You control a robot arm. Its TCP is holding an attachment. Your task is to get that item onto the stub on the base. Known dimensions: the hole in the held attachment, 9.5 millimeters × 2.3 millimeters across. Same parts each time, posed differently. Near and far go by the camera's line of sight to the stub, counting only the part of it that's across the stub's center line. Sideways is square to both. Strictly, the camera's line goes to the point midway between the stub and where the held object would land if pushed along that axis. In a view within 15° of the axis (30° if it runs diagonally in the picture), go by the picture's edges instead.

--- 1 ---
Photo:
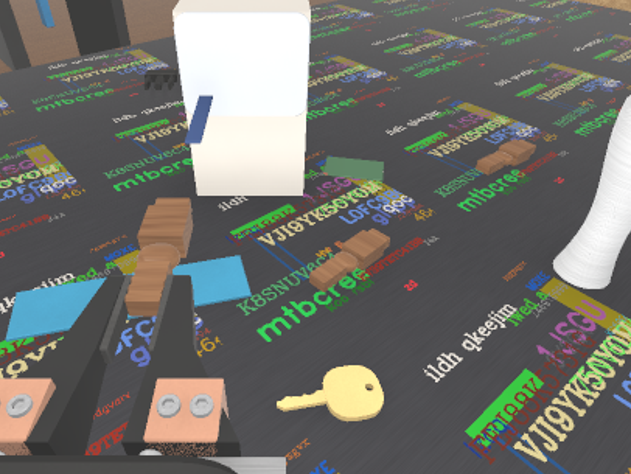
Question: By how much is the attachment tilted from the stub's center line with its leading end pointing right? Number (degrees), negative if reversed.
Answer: 0
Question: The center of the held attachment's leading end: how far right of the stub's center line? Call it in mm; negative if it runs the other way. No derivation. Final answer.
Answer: 0.0

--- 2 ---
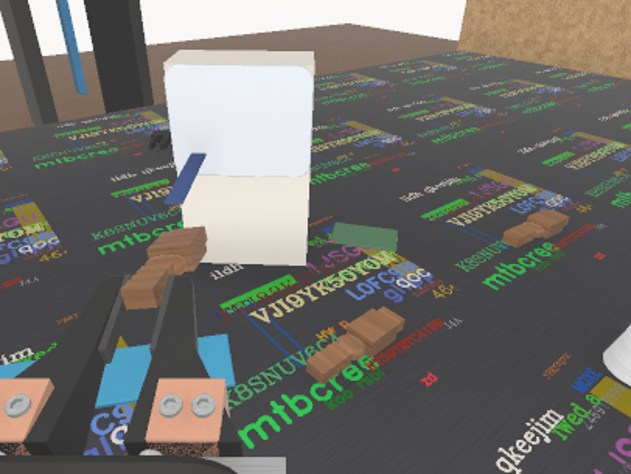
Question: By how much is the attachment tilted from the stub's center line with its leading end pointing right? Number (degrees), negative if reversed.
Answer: +8
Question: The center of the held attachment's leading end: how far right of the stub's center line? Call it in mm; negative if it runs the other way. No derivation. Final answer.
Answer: +12.8

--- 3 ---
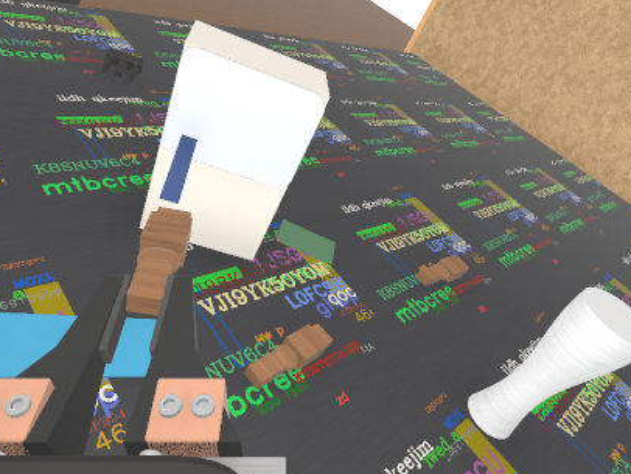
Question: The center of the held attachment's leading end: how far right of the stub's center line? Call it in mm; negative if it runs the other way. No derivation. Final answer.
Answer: +4.2

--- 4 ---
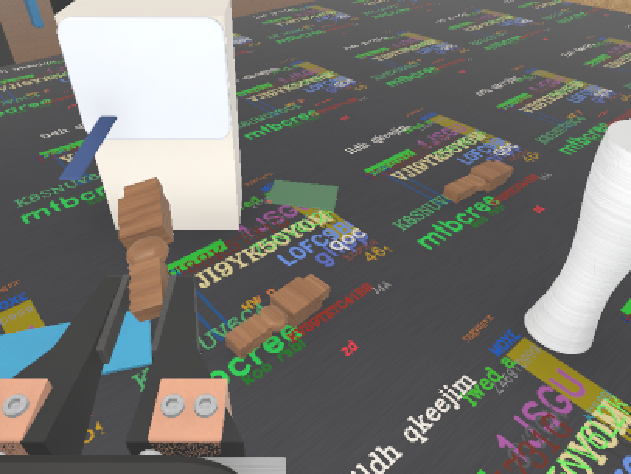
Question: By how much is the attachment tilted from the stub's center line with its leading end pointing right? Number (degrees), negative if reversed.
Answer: -17
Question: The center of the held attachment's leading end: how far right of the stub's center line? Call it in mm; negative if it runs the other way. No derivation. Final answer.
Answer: +27.0

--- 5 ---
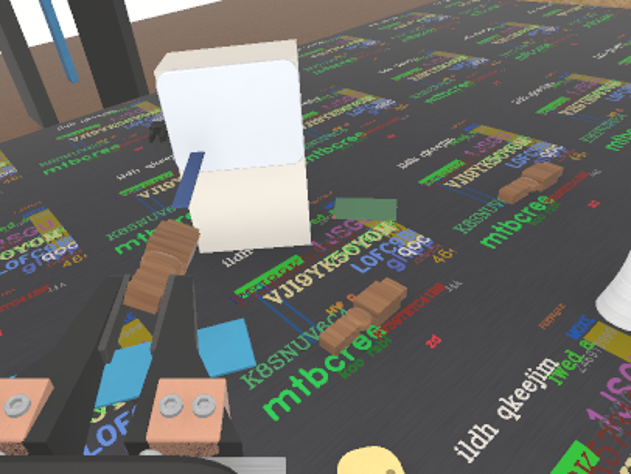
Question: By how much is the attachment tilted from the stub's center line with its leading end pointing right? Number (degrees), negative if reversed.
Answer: +6
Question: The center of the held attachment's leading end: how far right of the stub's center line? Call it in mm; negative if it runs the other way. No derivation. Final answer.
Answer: +4.1

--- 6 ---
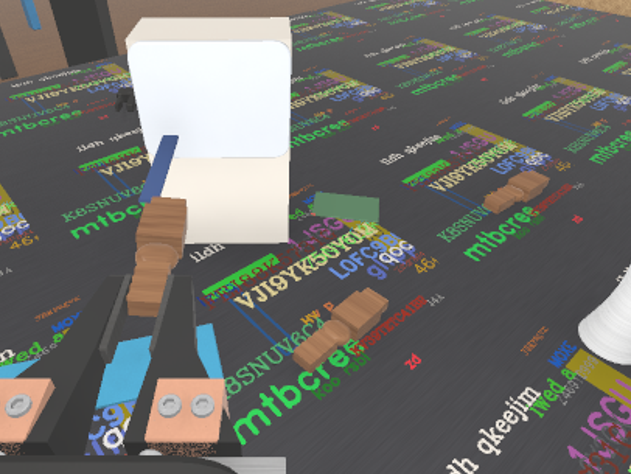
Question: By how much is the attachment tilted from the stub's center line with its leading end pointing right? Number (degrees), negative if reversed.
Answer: -2
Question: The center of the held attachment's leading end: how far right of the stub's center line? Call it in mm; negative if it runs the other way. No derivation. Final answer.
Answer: +8.6

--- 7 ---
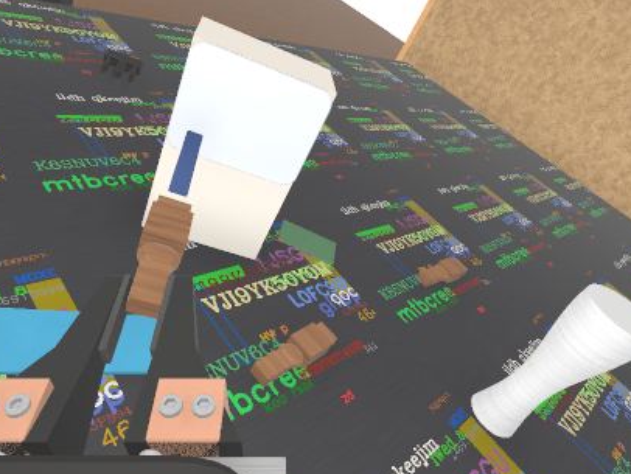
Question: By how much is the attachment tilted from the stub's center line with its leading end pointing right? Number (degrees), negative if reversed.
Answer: 0
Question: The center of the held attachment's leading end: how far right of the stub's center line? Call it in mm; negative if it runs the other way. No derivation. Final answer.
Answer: 0.0

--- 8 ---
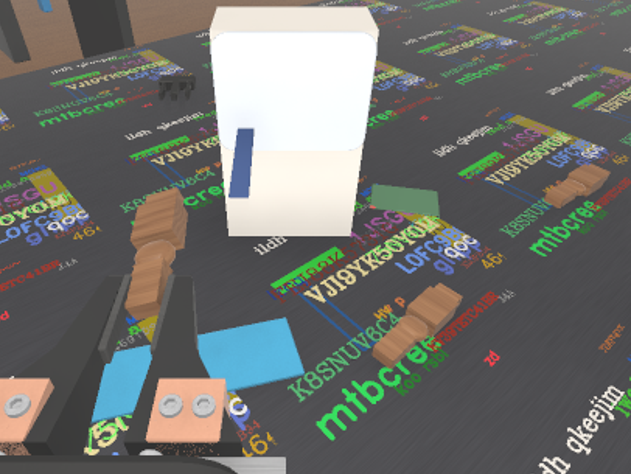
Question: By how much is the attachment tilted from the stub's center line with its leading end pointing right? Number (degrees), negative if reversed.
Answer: -4
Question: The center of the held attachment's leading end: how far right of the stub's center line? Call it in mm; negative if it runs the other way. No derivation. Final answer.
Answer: -30.0
